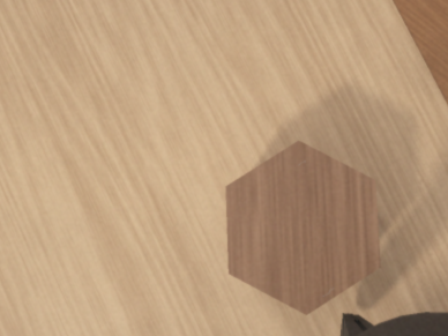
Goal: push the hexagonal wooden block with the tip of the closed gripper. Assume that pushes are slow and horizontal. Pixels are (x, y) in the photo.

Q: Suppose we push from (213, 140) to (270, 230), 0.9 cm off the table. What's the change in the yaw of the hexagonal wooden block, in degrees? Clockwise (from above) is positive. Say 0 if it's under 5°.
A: -25
